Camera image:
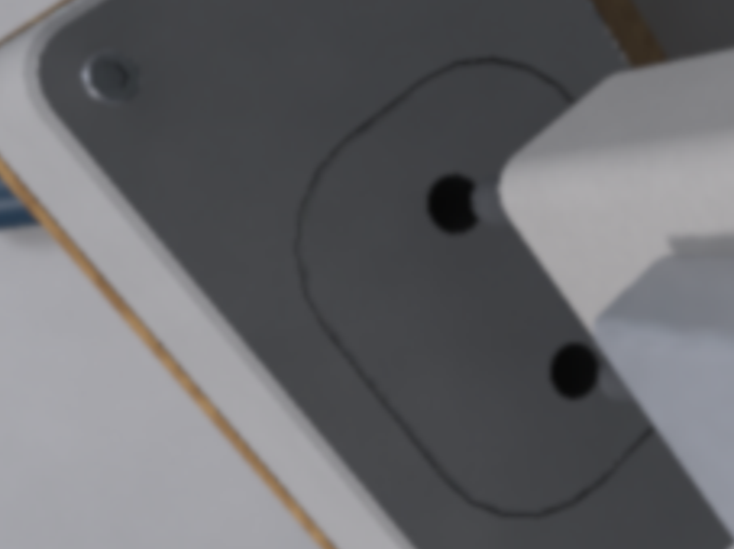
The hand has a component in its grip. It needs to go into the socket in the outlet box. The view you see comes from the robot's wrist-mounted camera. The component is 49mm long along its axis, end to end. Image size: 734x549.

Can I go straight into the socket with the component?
Yes. It's lined up and straight, so push it straight in.
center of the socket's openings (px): (516, 289)
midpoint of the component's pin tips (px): (557, 290)
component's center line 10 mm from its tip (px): (621, 290)
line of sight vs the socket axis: 29°
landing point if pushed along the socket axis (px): (514, 290)
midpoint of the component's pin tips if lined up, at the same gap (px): (559, 289)
